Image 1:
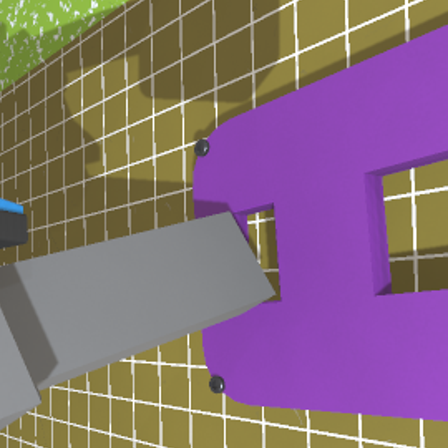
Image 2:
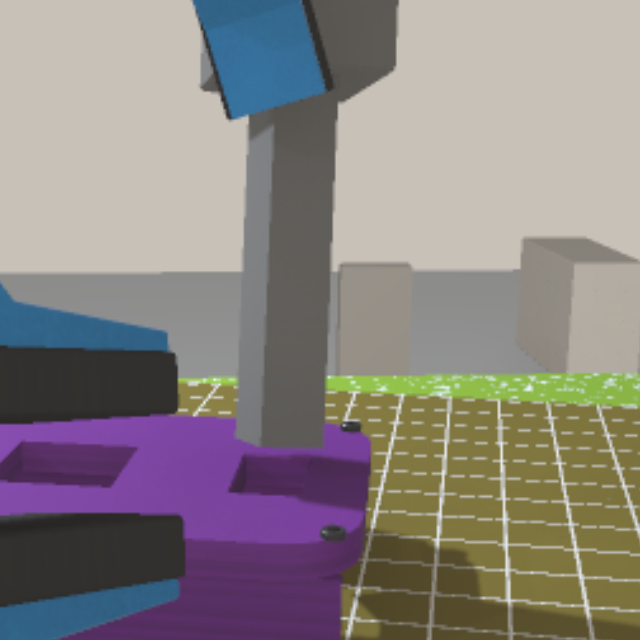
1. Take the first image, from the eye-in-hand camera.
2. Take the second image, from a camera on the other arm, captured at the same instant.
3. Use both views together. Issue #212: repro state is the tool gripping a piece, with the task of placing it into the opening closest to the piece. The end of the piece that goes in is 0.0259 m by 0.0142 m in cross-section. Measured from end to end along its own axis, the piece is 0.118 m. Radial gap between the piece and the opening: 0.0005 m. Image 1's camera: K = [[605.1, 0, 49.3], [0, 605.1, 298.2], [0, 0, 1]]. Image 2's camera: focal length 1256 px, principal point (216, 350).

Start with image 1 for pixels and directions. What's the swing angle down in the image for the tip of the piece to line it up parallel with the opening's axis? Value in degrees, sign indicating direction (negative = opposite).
13
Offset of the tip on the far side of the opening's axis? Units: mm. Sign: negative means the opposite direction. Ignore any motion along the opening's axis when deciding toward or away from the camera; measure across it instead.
1
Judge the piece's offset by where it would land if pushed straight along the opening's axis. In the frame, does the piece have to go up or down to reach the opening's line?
It has to go up in the frame.
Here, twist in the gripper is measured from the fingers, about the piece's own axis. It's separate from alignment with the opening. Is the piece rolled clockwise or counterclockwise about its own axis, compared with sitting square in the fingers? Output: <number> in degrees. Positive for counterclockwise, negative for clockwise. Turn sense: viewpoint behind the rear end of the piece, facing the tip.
20
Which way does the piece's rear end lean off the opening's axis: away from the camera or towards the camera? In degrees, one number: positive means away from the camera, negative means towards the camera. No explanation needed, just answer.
-2
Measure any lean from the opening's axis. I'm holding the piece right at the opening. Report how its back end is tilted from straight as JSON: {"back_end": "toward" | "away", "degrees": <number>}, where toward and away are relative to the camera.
{"back_end": "toward", "degrees": 2}
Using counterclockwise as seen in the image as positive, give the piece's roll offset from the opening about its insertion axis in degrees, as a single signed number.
20
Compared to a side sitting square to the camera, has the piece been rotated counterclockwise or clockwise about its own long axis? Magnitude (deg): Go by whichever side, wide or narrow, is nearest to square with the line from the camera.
14° counterclockwise
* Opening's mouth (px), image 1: (253, 254)
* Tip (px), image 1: (235, 263)
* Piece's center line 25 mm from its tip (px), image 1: (171, 283)
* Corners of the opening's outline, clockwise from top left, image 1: (229, 213), (272, 202), (279, 300), (235, 304)
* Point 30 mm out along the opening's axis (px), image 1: (174, 250)
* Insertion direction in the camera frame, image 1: [0.85, 0.00, 0.52]
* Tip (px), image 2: (277, 443)
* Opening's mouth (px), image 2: (271, 473)
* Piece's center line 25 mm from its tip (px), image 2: (282, 333)
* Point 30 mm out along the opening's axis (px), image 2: (273, 345)
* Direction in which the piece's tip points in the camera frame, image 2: [-0.04, 1.00, 0.00]
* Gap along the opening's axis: 7 mm
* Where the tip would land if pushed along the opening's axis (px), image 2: (277, 470)
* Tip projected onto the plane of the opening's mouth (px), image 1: (251, 264)
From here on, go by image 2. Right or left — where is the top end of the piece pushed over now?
It is pushed over to the right.
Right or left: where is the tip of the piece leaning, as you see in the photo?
left
